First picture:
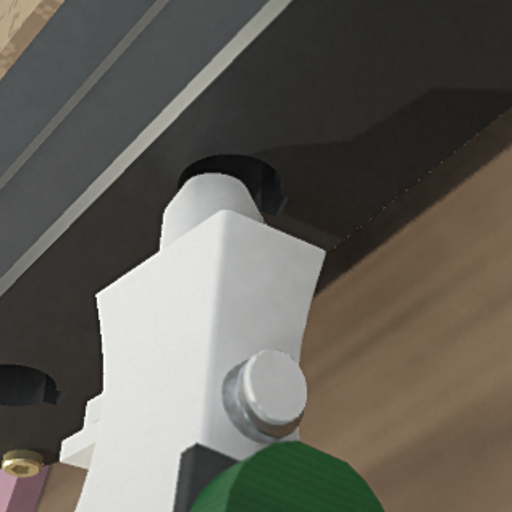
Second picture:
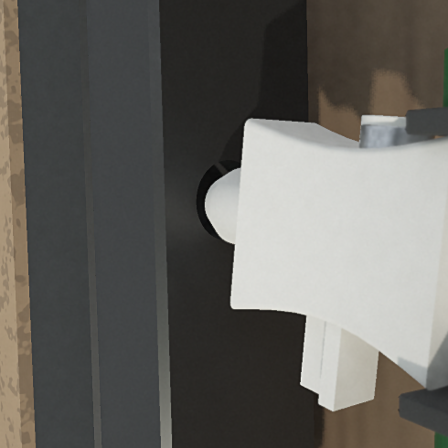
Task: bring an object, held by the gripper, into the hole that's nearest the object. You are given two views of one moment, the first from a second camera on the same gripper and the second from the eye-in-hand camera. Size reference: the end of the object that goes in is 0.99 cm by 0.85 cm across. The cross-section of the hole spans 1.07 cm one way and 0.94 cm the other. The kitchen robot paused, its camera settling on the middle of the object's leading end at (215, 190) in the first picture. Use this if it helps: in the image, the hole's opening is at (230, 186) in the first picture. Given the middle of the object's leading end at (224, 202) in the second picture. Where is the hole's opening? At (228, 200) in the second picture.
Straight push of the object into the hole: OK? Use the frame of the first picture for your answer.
No. Tilt the object's tail end 3° right and 5° to the near side, pivoting on its tip. Twist it 3° counterclockwise, as seen from its tail end. Move the object 1 mm right and 1 mm to the far side. Then guide it straight in.
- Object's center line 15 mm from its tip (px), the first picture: (201, 348)
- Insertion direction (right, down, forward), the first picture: [-0.06, -0.73, 0.68]
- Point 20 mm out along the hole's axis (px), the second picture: (367, 211)
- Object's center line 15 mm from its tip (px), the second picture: (324, 224)
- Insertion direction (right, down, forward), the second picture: [-0.58, -0.03, 0.82]
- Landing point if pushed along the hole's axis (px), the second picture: (218, 201)
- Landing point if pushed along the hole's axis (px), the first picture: (215, 181)
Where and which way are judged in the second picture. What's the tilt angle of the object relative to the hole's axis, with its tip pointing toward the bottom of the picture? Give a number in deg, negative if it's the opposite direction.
-5
